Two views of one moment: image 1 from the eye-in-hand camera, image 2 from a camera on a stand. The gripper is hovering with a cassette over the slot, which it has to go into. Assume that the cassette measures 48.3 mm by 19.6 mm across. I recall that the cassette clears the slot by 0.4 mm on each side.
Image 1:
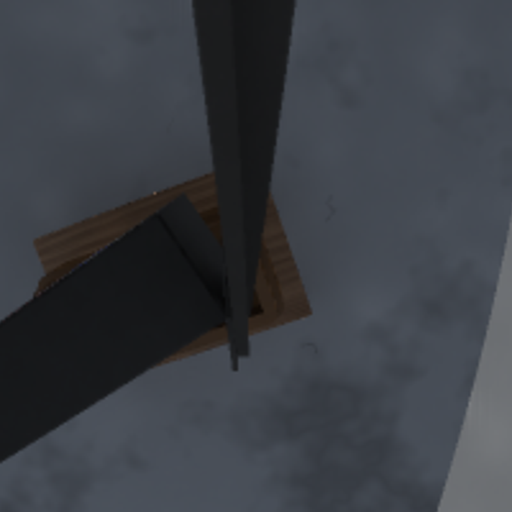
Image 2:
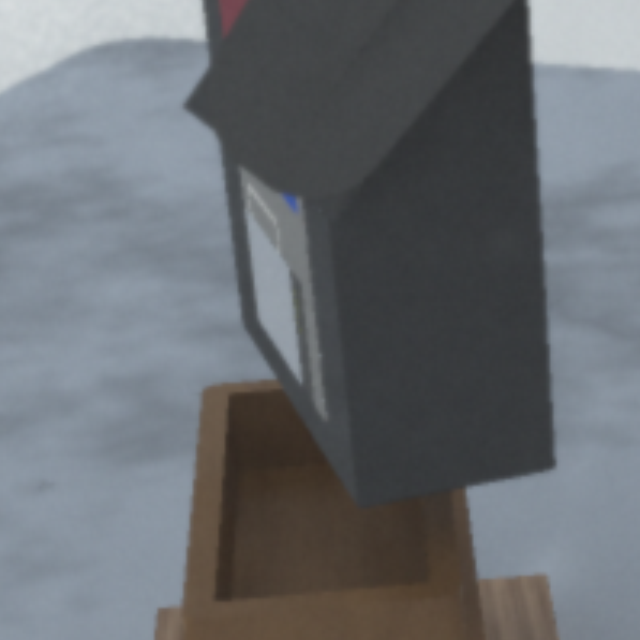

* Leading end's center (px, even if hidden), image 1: (121, 287)
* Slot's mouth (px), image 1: (152, 306)
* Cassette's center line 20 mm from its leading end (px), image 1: (104, 307)
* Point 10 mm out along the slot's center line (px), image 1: (146, 316)
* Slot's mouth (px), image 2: (320, 480)
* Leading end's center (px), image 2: (388, 395)
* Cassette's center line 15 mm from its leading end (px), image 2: (375, 257)
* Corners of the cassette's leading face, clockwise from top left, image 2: (249, 330), (410, 301), (548, 471), (362, 508)
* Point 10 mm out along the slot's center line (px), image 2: (310, 390)
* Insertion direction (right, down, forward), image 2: [0.06, 0.86, 0.50]
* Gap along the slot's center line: 7.2 mm
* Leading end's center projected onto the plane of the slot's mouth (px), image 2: (394, 459)
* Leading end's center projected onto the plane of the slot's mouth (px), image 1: (127, 281)
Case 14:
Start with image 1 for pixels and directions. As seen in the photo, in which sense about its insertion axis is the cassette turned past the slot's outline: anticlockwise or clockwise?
anticlockwise
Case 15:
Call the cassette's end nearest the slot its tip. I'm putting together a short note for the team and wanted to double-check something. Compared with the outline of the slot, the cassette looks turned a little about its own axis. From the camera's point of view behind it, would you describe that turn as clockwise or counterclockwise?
Counterclockwise
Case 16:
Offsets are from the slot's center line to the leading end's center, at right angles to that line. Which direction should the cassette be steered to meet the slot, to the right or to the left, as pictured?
It should be steered to the right.
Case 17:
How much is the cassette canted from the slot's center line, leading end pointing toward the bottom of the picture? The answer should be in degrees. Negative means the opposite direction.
0
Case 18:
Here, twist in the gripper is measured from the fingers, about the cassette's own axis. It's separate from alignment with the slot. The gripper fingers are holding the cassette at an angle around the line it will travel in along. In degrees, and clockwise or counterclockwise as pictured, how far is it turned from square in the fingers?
30 degrees, counterclockwise
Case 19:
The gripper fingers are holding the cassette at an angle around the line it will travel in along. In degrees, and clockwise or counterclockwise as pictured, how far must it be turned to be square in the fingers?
30 degrees, clockwise
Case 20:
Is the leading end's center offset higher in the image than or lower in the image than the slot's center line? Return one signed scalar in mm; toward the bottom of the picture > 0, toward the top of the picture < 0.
-6.0
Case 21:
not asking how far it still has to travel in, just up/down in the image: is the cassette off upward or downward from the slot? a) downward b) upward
b
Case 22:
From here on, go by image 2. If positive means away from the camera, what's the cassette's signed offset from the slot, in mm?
+3.4 mm
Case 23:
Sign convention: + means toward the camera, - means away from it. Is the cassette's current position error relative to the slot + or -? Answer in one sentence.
The error is -.
